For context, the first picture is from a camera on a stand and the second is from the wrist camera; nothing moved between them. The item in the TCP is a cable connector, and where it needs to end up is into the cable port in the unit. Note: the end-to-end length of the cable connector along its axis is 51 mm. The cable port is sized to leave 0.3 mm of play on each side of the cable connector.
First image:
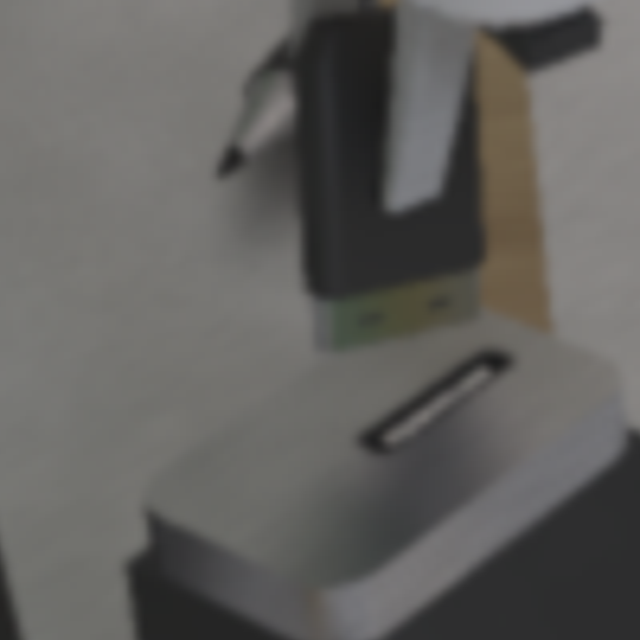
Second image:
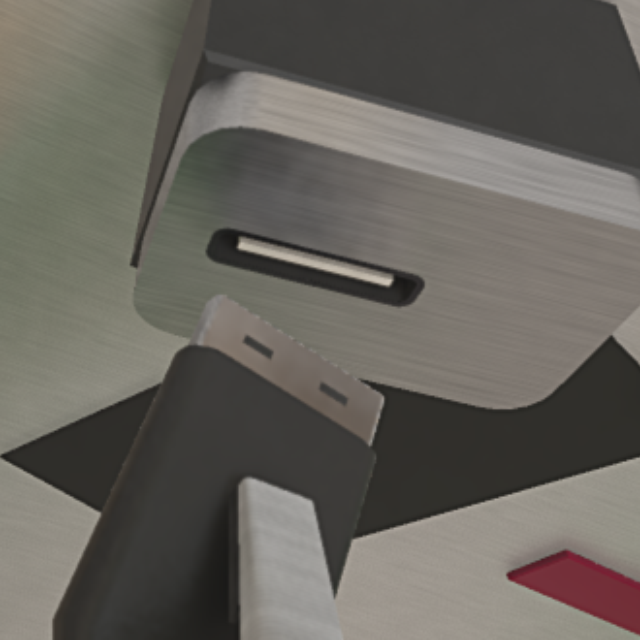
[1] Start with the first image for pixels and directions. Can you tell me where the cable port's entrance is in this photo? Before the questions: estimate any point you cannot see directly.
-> (437, 400)
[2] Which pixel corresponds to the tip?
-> (399, 334)
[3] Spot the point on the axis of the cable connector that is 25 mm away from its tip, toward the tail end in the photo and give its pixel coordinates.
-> (390, 175)
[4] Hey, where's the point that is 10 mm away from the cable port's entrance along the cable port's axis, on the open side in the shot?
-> (431, 344)
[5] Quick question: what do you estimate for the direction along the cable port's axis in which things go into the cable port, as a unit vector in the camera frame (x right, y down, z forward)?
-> [0.07, 0.94, 0.33]
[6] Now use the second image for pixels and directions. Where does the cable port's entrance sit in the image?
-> (315, 268)
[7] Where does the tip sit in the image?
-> (296, 350)
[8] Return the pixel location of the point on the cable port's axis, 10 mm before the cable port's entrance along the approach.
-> (315, 326)
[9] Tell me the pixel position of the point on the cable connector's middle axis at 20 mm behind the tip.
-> (247, 481)
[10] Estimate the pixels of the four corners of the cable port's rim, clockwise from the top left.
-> (222, 231), (419, 281), (404, 303), (211, 255)
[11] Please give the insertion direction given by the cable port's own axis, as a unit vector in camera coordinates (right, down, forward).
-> [0.09, -0.70, 0.71]
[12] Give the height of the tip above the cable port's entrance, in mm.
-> 9.3
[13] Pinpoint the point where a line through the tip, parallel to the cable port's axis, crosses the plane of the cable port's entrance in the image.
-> (298, 297)
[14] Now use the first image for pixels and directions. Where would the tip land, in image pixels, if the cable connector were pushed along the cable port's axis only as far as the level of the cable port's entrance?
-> (404, 385)
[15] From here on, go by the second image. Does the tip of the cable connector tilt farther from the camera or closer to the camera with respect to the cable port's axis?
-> closer
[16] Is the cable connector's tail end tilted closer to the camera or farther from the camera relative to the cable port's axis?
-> farther
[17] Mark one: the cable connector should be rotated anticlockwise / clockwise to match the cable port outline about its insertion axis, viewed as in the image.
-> anticlockwise
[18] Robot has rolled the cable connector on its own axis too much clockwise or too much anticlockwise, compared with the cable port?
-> clockwise
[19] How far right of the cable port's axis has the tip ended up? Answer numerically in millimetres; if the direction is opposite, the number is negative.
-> -2.4
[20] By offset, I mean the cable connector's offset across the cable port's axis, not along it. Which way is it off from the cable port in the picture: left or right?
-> Left
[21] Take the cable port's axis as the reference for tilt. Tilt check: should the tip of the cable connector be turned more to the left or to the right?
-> left
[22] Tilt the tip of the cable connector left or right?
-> Left
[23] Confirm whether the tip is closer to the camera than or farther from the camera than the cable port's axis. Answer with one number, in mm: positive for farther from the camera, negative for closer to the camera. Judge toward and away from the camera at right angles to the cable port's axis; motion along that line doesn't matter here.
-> 6.7
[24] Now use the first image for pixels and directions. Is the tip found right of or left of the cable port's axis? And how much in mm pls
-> 4.7 mm left
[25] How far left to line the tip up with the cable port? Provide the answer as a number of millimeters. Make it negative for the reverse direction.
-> -4.7
